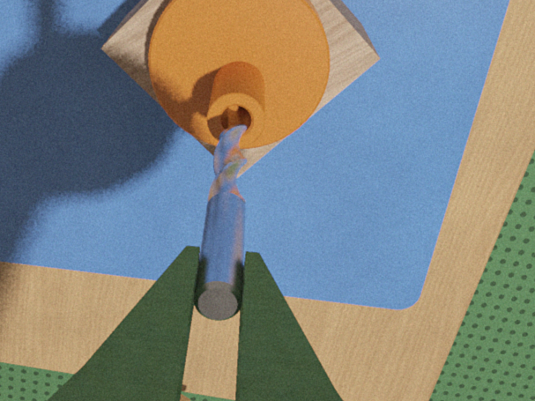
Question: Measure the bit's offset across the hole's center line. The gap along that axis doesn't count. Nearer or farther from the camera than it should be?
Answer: farther
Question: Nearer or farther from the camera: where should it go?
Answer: nearer
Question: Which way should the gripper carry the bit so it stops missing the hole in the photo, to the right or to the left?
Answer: It should carry it to the right.
